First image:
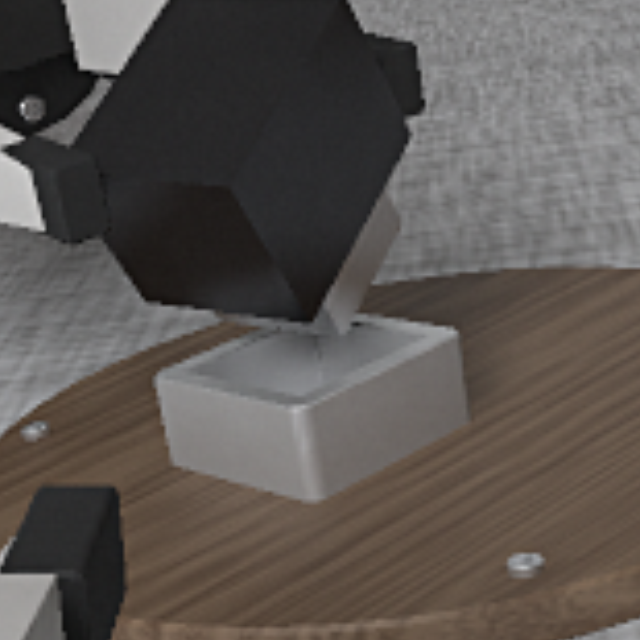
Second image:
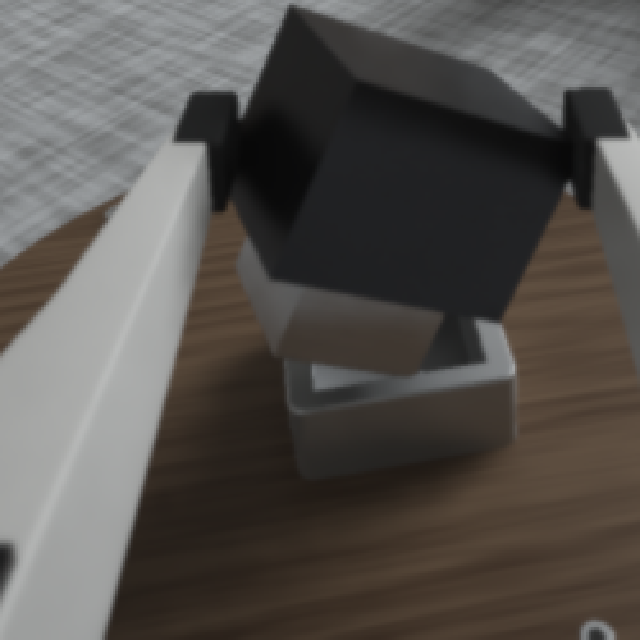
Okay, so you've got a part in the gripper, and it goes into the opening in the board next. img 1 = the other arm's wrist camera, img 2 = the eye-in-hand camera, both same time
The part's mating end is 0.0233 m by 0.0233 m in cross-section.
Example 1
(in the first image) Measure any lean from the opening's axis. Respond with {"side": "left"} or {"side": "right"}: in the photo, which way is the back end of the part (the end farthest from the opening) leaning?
{"side": "left"}
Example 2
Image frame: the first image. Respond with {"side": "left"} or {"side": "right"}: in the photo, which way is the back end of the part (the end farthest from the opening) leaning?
{"side": "left"}
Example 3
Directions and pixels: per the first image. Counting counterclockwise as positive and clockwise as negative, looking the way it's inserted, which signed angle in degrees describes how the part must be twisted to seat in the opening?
-12°
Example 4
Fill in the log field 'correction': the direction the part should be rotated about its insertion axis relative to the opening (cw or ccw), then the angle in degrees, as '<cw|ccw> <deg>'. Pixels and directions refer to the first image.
cw 12
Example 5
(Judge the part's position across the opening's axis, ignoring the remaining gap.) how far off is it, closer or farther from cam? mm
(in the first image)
farther, 14 mm
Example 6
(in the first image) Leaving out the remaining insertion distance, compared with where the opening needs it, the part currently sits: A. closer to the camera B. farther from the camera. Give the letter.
B
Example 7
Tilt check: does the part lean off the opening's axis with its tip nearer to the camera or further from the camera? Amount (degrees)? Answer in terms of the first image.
further, 28 degrees
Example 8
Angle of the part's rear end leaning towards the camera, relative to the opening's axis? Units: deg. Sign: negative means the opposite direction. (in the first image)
28
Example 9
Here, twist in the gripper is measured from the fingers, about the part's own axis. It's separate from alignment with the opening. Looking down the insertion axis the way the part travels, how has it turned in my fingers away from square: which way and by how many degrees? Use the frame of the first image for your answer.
Counterclockwise, 24 degrees
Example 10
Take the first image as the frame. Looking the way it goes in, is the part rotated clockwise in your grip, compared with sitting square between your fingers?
No
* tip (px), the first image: (313, 275)
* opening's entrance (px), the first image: (306, 352)
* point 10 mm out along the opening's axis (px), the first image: (294, 290)
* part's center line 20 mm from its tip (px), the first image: (263, 189)
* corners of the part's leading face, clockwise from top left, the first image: (284, 217), (400, 228), (343, 337), (226, 321)
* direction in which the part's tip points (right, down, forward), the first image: [0.32, 0.60, 0.73]
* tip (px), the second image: (320, 323)
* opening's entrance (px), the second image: (388, 315)
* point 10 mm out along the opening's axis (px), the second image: (383, 267)
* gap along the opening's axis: 8 mm
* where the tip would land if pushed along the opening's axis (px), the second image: (325, 363)
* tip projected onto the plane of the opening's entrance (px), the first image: (321, 323)
